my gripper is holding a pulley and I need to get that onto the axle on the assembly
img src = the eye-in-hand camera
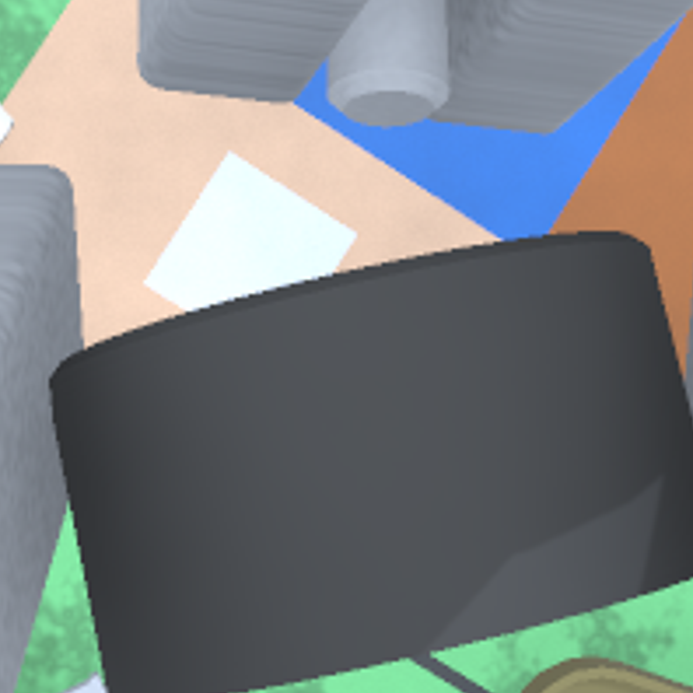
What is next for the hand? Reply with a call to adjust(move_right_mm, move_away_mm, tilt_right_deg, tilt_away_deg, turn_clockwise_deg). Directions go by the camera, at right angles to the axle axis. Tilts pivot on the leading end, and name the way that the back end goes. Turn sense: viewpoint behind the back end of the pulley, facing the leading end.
adjust(2.8, 0.7, -12, -11, 0)
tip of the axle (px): (388,109)
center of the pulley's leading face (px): (347,307)
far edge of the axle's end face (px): (388,126)
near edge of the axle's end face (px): (388,90)
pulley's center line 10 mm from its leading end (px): (384,468)
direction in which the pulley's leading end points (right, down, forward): [-0.22, -0.96, 0.15]
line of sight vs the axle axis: 66°
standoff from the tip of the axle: 1.35 cm
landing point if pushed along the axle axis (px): (344,106)
